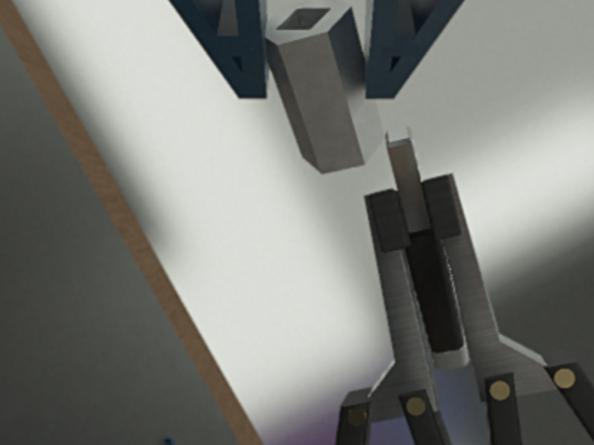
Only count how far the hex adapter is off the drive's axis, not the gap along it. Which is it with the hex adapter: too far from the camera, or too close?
Too close to the camera, 36.7 mm.
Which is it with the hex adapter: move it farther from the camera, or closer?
Move it farther from the camera, 36.7 mm.
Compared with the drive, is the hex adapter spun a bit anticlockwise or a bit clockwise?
clockwise
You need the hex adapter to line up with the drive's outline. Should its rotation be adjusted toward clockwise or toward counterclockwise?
It should be adjusted toward counterclockwise.
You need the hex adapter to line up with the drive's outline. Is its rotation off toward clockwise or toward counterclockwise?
It's off toward clockwise.
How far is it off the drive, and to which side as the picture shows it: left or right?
11.4 mm to the left
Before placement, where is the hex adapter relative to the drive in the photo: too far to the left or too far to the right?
It's too far to the left.
